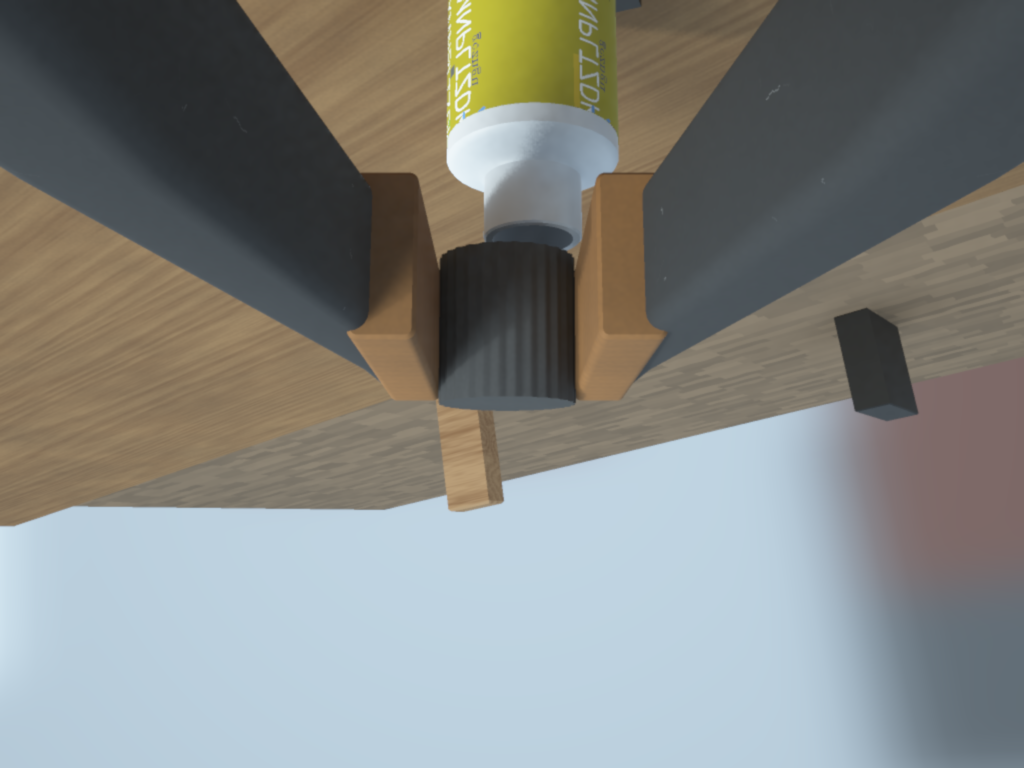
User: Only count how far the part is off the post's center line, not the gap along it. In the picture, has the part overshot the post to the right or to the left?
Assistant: It has overshot to the left.
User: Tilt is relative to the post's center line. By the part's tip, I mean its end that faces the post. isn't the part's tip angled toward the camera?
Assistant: yes
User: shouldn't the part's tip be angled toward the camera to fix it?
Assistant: no
